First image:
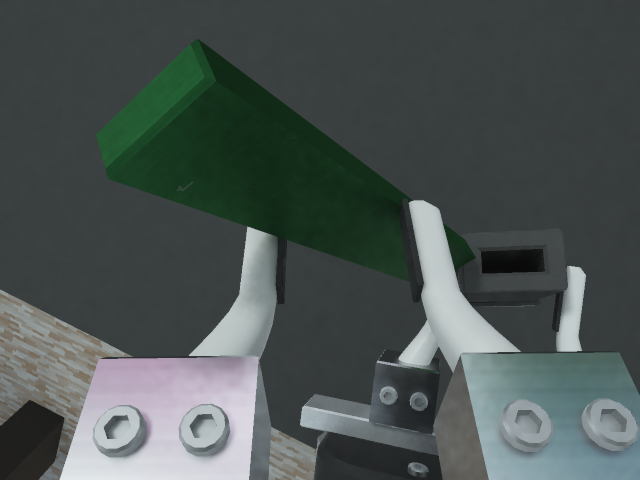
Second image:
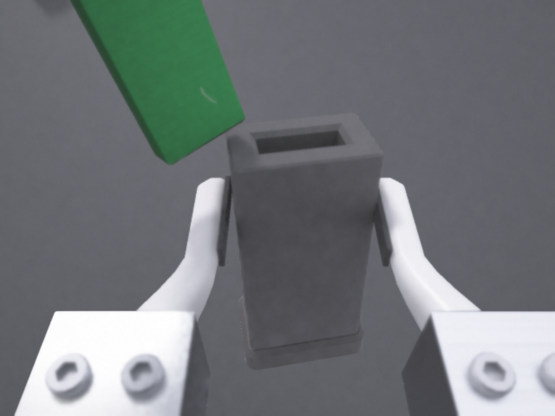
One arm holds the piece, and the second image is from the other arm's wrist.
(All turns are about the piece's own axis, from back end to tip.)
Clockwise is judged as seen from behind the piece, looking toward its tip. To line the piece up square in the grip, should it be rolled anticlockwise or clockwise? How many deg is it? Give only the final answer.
26° clockwise

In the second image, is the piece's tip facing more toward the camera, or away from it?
away

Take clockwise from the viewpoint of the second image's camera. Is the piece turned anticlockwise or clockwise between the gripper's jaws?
anticlockwise

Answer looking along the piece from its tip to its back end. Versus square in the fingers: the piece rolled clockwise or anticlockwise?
clockwise
